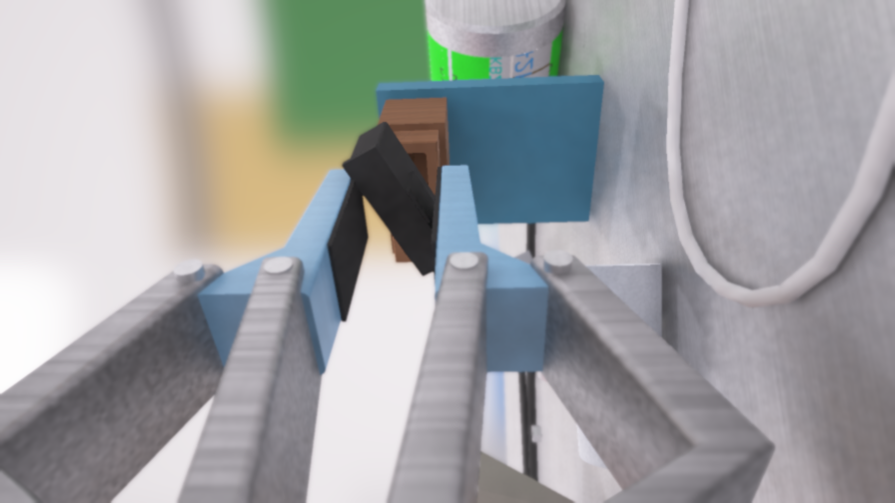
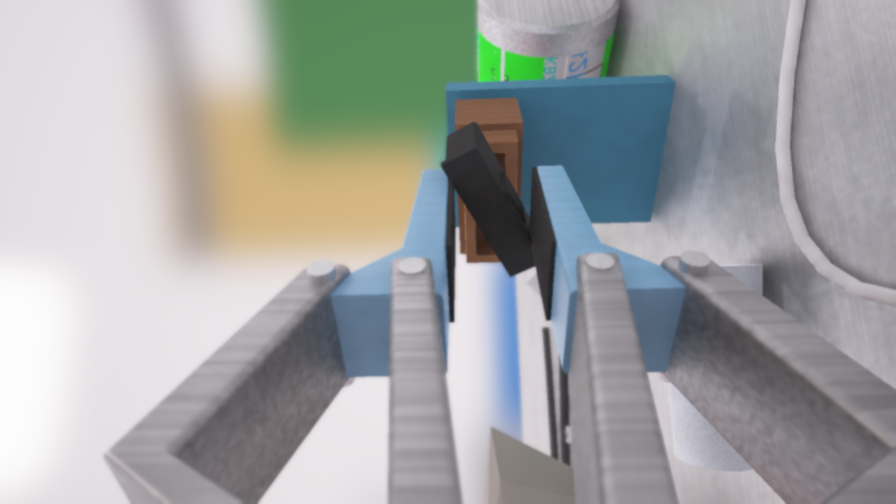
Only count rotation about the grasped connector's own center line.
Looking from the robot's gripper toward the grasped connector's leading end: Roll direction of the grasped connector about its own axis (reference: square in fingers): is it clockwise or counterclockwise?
Counterclockwise

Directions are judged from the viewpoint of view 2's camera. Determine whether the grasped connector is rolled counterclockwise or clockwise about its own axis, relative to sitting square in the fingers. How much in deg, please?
Counterclockwise, 27°

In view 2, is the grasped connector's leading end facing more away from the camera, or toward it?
Away
